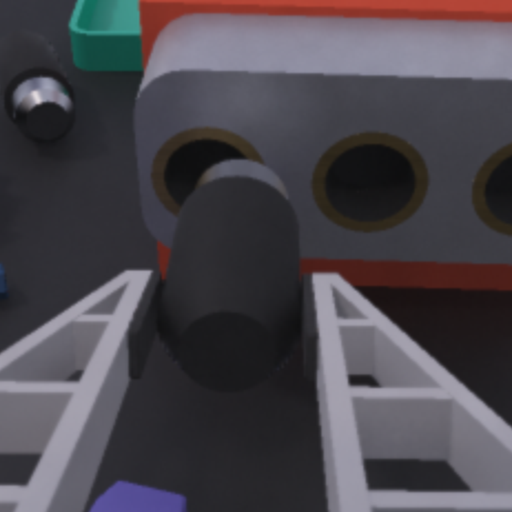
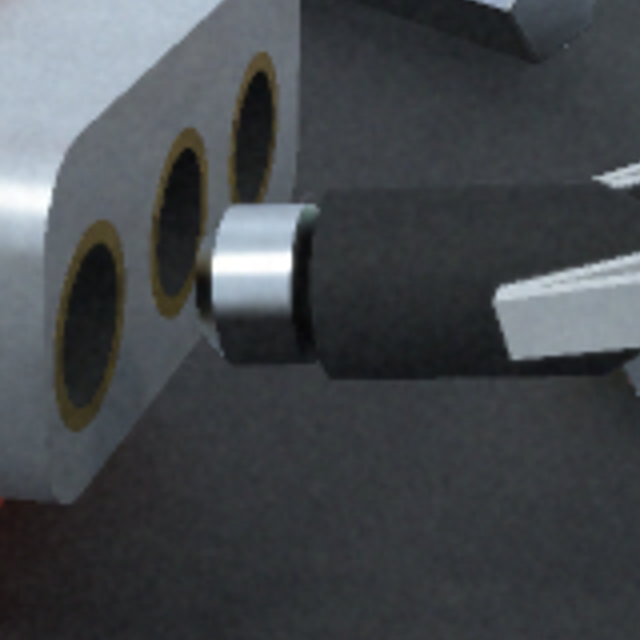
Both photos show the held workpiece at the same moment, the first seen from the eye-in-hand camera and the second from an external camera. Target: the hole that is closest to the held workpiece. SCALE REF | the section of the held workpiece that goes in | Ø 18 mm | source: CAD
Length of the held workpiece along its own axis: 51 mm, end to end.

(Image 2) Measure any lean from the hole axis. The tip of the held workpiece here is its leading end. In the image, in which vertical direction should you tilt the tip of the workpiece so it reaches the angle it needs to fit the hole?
Up
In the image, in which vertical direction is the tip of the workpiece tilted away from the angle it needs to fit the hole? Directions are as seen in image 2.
Down
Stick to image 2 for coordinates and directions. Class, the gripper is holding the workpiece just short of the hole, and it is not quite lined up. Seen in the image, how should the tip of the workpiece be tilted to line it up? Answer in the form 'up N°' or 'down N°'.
up 7°
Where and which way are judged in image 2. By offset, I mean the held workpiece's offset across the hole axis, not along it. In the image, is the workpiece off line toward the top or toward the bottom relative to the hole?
Toward the top
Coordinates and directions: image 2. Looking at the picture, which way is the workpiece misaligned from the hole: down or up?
Up
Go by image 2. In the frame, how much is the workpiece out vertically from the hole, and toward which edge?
6 mm, toward the top edge
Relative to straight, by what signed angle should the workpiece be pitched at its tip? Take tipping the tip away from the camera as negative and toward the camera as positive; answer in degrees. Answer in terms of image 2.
+2°
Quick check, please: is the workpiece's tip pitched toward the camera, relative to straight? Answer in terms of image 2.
No
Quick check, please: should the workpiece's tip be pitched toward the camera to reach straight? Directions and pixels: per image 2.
Yes
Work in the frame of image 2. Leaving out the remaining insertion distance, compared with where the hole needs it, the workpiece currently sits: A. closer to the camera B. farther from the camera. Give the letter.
B
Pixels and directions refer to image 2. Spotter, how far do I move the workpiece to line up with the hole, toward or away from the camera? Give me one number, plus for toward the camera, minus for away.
+5 mm
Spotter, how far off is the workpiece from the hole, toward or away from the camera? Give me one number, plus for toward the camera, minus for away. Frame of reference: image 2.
-5 mm
